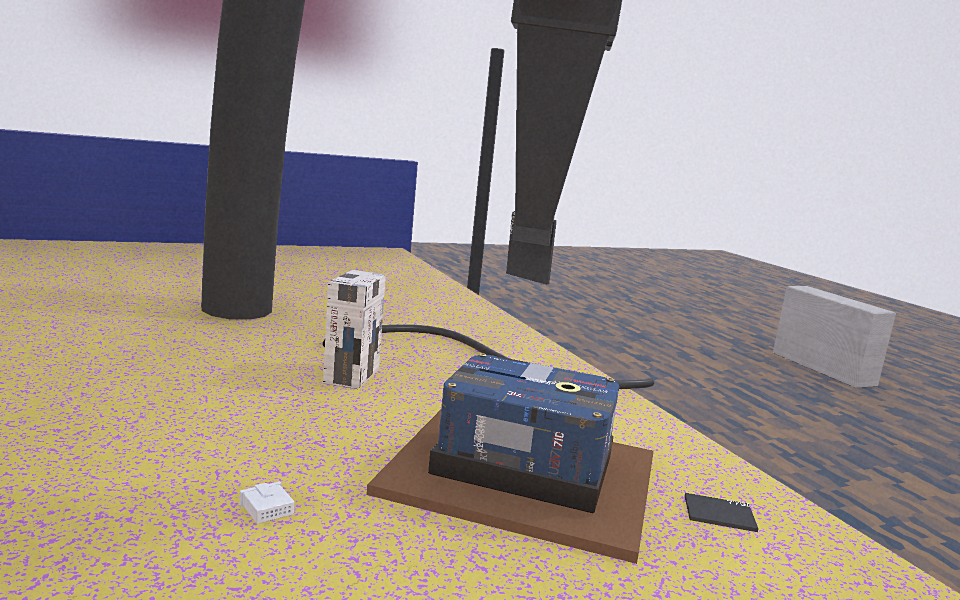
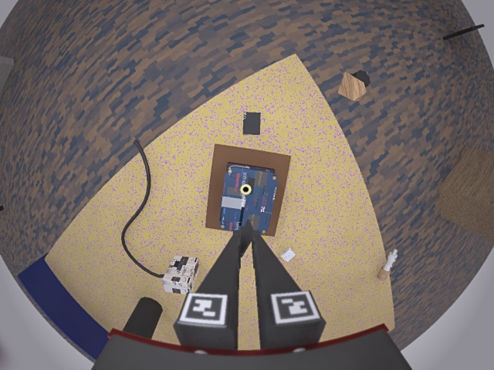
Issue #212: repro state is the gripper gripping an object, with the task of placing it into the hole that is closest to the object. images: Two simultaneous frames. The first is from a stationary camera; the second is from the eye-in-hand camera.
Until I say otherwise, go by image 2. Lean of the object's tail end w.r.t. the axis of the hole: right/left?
Right

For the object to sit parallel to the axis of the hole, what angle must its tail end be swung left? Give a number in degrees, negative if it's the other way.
5

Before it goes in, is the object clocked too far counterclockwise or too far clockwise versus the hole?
clockwise

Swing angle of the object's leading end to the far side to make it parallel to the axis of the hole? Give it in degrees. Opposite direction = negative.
1

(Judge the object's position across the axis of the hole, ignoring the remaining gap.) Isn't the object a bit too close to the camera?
Yes

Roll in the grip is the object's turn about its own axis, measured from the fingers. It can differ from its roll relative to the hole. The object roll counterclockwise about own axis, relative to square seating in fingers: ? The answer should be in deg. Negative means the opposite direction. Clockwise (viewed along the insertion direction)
-27
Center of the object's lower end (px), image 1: [527, 278]
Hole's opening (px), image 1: [502, 373]
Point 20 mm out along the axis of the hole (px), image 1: [506, 337]
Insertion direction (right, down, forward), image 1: [-0.10, 0.97, 0.24]
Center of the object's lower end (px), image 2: [243, 229]
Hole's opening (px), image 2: [241, 216]
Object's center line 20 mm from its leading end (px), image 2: [245, 239]
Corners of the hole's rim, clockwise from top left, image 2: [241, 206], [244, 207], [241, 225], [238, 225]
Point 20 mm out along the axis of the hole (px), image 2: [241, 223]
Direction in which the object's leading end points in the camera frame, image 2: [-0.12, -0.22, 0.97]
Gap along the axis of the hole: 51.8 mm
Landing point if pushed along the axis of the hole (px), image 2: [242, 211]
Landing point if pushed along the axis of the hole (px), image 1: [515, 376]
